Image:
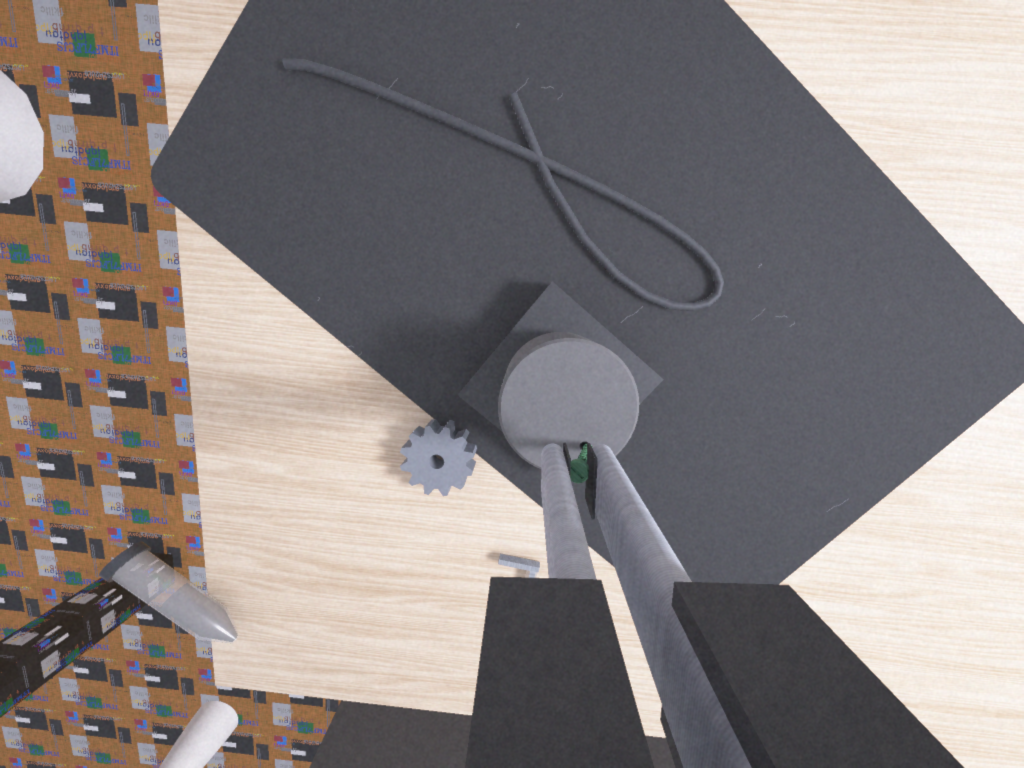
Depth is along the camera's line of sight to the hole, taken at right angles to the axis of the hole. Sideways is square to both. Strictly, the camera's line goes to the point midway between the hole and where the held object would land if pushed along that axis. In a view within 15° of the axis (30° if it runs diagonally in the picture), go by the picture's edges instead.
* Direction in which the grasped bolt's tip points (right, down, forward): [0.32, -0.11, 0.94]
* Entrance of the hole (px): [584, 446]
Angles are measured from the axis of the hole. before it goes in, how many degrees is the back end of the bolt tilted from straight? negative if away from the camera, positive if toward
+11°
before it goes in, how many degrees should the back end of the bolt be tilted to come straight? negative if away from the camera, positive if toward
-11°
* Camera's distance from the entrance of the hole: 15.6 cm
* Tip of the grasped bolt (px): [588, 448]
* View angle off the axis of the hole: 23°
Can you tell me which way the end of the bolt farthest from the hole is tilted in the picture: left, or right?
Left
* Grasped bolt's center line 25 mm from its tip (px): [579, 468]
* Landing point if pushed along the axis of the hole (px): [587, 446]
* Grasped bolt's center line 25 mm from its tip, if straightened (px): [600, 475]
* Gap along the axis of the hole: 2.2 mm
